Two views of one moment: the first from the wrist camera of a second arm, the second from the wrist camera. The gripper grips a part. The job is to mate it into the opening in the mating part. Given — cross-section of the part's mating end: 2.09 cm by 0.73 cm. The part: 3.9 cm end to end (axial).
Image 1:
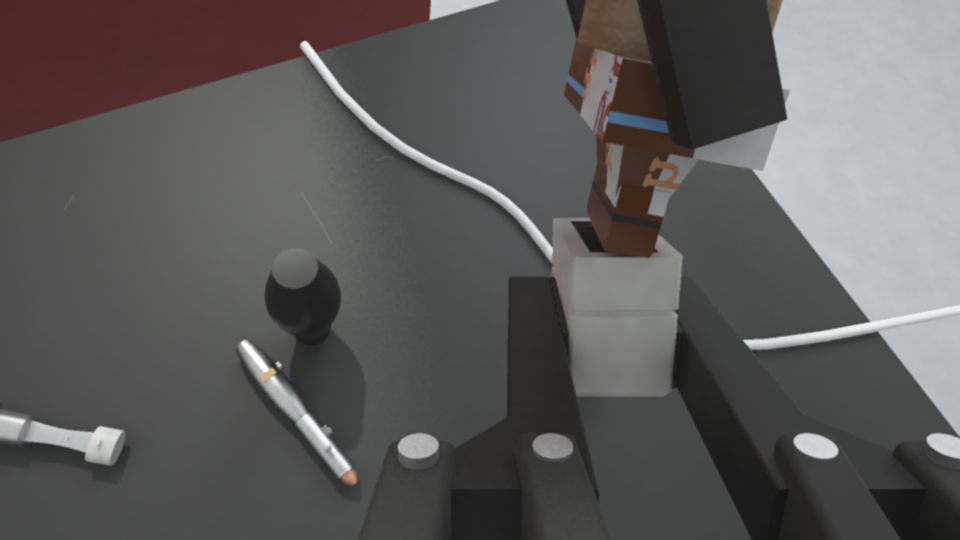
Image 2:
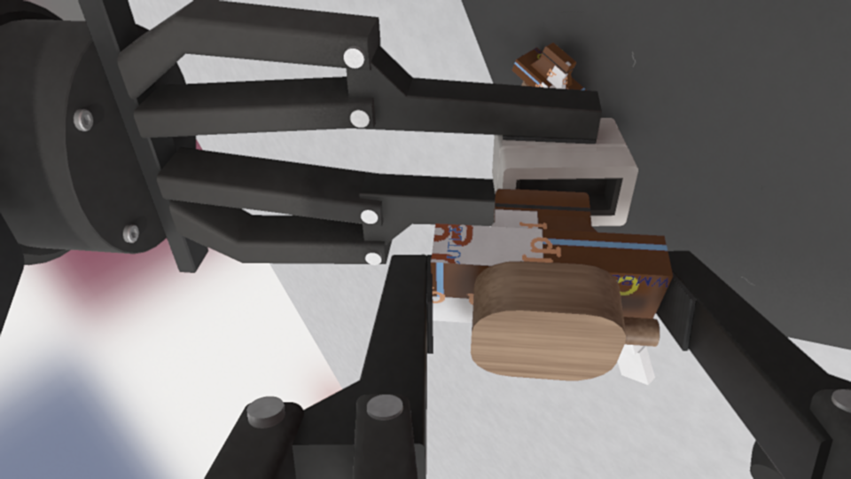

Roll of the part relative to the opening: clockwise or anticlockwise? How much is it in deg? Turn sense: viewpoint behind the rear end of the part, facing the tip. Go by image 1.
0.0°
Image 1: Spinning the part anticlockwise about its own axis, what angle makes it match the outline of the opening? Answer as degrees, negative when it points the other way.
0.0
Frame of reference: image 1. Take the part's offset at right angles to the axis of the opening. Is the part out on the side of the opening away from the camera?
No
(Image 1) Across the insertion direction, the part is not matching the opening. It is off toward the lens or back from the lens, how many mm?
Toward the lens, 6.5 mm.
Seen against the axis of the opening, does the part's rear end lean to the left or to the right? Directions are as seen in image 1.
right
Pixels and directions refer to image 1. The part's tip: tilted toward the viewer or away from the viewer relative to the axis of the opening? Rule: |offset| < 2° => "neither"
away
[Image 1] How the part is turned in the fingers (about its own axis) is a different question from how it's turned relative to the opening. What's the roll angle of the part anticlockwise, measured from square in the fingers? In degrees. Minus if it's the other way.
0.5
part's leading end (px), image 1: (615, 233)
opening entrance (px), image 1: (610, 235)
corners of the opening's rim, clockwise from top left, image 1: (576, 222), (623, 222), (651, 250), (595, 250)
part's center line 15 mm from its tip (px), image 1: (639, 144)
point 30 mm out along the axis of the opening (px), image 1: (619, 55)
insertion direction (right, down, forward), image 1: [0.00, 0.96, 0.27]
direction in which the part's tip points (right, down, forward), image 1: [-0.18, 0.92, 0.36]
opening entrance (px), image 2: (566, 198)
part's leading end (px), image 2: (540, 201)
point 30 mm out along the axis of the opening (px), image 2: (593, 286)
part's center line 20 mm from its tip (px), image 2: (542, 269)
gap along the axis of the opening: 1.7 mm
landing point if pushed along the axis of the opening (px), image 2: (538, 196)
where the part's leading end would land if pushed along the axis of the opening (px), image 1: (615, 243)
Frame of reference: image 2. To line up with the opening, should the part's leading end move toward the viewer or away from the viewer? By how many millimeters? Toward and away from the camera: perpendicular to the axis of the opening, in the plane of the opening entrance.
2.5 mm away
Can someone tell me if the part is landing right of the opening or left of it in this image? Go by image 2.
It's landing left of it.
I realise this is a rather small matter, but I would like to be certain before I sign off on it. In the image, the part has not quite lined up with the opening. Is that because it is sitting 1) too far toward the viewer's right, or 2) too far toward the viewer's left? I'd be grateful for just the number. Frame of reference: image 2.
2
